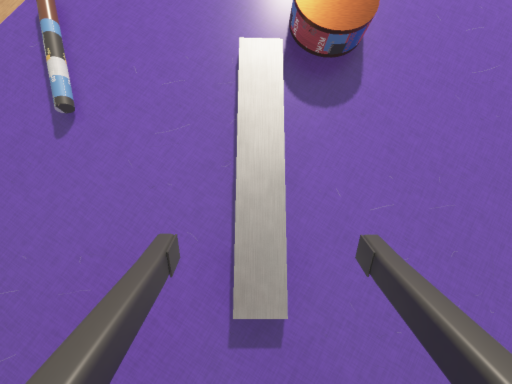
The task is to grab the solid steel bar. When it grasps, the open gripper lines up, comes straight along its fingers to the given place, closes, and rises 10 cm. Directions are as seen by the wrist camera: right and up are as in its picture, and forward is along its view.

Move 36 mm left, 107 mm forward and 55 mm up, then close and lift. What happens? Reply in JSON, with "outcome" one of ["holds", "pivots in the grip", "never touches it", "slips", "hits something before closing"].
{"outcome": "hits something before closing"}
